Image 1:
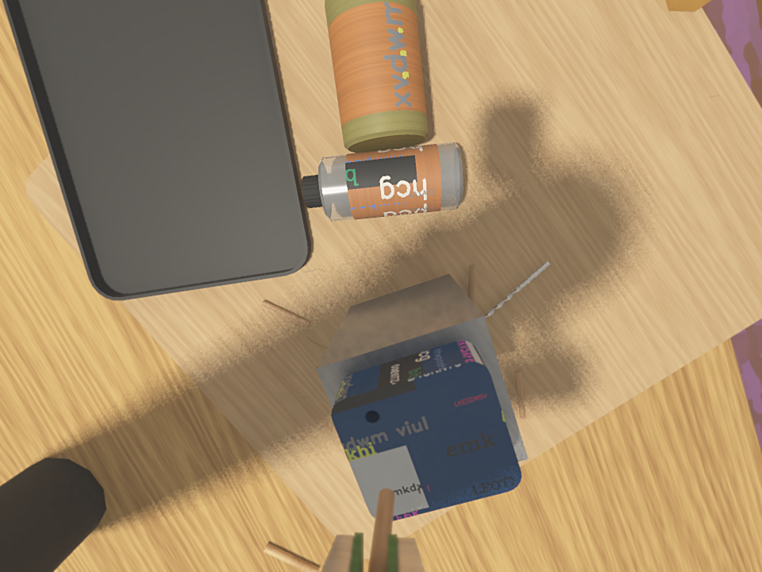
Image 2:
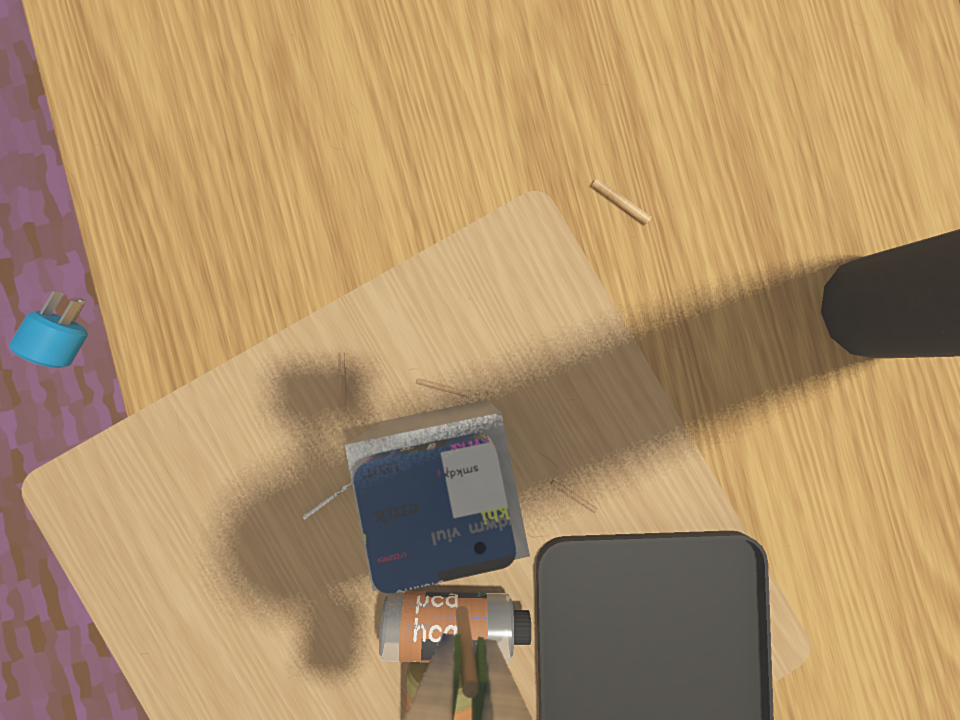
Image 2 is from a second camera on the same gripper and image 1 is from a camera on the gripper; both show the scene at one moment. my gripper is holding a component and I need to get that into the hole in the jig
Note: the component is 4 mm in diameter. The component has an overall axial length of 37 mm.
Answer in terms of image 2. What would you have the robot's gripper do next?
Tilt the component's tail end 3° to the left, pivoting on its leading end. Move the component 7.7 mm to the right and 3.3 mm toward the viewer. Then guide it straight in.
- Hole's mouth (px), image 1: (372, 417)
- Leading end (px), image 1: (386, 495)
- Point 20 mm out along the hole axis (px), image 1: (367, 452)
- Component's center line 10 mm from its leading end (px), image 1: (382, 530)
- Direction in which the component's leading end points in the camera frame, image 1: [0.10, -0.22, 0.97]
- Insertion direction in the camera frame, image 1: [0.05, -0.19, 0.98]
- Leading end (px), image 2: (461, 612)
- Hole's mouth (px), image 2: (479, 548)
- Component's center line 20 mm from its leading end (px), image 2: (466, 648)
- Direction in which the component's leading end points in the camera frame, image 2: [-0.10, 0.05, 0.99]
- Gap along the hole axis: 42.5 mm
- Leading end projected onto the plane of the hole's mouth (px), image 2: (461, 558)
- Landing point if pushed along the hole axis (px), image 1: (391, 406)
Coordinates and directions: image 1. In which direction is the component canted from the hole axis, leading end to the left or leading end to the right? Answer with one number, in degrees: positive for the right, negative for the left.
3
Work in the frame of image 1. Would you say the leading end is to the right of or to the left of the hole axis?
Right
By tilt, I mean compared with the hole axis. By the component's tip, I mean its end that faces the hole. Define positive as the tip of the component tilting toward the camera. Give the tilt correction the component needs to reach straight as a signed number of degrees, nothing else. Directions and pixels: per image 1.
-2
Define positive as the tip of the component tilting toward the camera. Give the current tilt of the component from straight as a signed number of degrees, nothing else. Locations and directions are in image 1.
2
